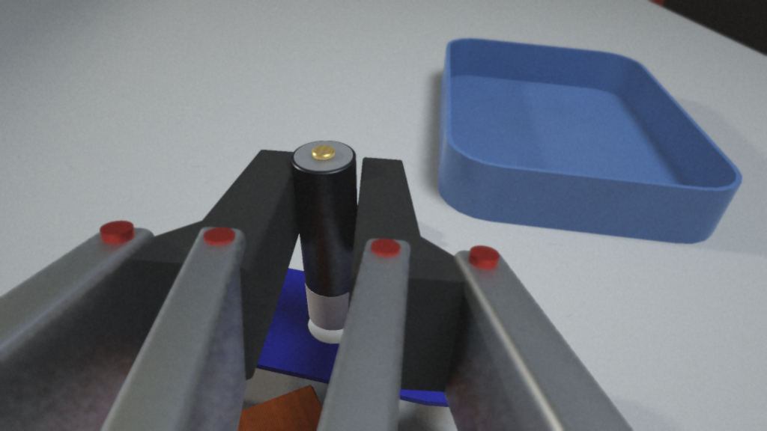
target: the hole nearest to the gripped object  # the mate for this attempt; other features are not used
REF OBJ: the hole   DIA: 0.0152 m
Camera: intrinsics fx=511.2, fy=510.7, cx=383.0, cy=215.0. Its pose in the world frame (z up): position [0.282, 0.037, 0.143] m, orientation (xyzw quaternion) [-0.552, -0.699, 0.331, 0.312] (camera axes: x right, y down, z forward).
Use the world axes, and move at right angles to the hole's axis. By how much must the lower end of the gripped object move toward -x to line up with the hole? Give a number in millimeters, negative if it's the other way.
2.1
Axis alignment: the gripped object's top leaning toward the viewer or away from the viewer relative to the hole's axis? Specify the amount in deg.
1° toward
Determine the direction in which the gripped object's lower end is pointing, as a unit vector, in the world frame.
[-0.03, 0.06, -1.00]
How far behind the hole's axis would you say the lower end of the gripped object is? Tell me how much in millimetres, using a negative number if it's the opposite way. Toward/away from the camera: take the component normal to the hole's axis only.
-2.2
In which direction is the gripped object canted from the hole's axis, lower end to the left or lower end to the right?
Right
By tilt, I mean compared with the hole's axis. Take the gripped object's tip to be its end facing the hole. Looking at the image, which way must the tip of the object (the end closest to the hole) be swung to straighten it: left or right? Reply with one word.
left
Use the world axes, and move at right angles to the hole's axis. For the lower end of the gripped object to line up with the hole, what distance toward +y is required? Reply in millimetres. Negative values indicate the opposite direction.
-0.5
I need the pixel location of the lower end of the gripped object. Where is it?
(334, 311)
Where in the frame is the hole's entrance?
(334, 320)
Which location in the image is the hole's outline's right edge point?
(361, 320)
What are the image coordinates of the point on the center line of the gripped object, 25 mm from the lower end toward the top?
(329, 242)
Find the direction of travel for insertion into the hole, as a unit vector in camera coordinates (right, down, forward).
[-0.07, 0.81, 0.59]
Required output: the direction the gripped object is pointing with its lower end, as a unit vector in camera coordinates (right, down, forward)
[-0.01, 0.80, 0.60]
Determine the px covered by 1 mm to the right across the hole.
3.5
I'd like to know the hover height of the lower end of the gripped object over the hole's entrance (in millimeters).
6.2
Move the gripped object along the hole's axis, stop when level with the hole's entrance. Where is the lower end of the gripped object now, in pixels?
(334, 326)
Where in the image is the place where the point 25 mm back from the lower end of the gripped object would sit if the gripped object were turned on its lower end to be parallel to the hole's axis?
(336, 241)
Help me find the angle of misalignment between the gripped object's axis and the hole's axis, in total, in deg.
4
